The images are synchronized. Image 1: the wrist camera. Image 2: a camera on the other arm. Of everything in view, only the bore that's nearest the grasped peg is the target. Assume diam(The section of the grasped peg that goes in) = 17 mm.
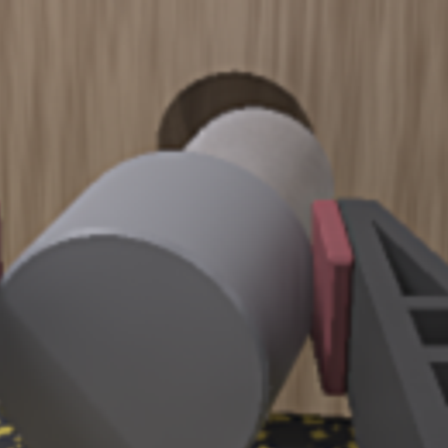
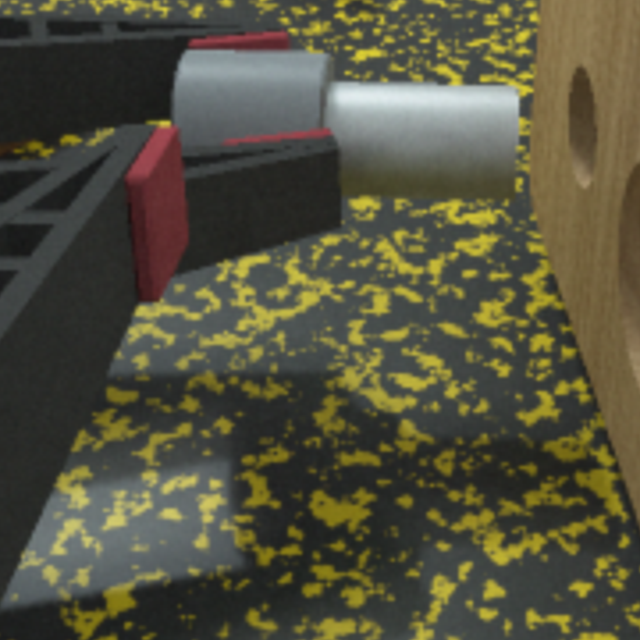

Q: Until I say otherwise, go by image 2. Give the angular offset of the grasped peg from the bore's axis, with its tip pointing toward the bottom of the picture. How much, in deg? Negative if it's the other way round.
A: 4
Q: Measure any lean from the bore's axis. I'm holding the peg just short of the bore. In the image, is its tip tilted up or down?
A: Down
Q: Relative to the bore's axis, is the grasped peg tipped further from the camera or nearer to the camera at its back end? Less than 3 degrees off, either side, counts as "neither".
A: Further
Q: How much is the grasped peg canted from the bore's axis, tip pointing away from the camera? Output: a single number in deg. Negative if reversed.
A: -8
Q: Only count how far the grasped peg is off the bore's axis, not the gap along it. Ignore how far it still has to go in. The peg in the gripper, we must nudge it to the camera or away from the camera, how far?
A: Away from the camera, 3.0 mm.
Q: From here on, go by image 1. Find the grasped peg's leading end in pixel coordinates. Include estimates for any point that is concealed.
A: (258, 182)
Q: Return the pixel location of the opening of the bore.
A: (235, 149)
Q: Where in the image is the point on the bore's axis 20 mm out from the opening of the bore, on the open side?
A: (215, 206)
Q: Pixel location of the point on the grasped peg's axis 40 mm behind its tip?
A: (150, 329)
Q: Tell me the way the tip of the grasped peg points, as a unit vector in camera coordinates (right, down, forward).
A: [0.29, -0.39, 0.87]
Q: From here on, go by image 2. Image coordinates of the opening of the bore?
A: (581, 126)
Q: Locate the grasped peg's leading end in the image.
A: (515, 143)
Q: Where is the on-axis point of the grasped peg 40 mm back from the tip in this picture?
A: (244, 137)
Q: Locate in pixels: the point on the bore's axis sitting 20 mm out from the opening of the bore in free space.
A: (451, 132)
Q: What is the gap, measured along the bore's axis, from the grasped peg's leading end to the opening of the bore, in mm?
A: 10.9 mm
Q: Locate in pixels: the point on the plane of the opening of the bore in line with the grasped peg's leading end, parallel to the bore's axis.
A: (587, 140)
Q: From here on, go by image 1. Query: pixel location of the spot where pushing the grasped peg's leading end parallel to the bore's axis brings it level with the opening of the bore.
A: (266, 152)
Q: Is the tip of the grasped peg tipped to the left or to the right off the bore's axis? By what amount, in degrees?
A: Right, 8 degrees
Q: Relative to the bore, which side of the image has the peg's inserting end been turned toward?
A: Right
